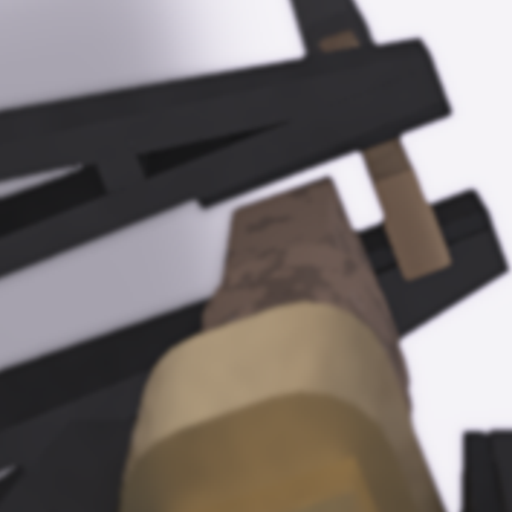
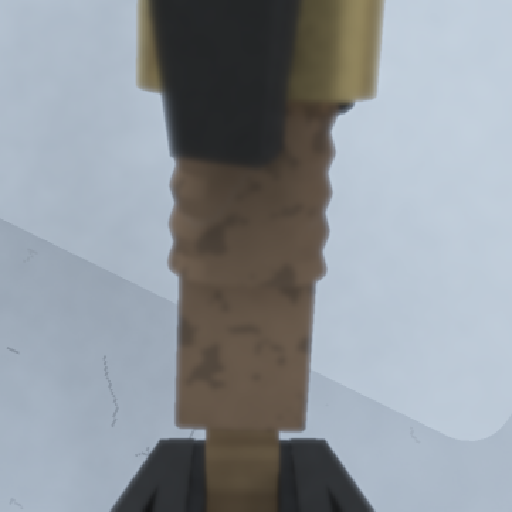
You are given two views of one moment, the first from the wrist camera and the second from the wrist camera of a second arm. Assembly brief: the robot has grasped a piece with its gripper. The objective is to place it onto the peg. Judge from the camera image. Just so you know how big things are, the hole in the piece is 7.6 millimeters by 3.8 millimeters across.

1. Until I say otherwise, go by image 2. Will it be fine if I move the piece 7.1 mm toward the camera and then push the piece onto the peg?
No. That move goes the wrong way. Tilt the piece's back end 3° left and 5° away from the camera, pivoting on its leading end. Move the piece 7.1 mm away from the camera. Then push it straight on.
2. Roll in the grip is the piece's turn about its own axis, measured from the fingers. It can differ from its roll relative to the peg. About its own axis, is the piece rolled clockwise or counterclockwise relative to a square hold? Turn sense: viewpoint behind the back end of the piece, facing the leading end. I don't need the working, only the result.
counterclockwise
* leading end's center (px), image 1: [310, 263]
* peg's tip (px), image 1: [410, 224]
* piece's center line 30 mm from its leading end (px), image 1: [303, 494]
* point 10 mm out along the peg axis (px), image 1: [430, 271]
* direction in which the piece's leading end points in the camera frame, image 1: [0.00, -0.19, 0.98]
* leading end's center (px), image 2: [239, 409]
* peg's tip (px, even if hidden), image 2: [242, 386]
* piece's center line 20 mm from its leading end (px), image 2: [250, 193]
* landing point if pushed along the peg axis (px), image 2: [239, 419]
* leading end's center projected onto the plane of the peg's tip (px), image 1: [309, 259]
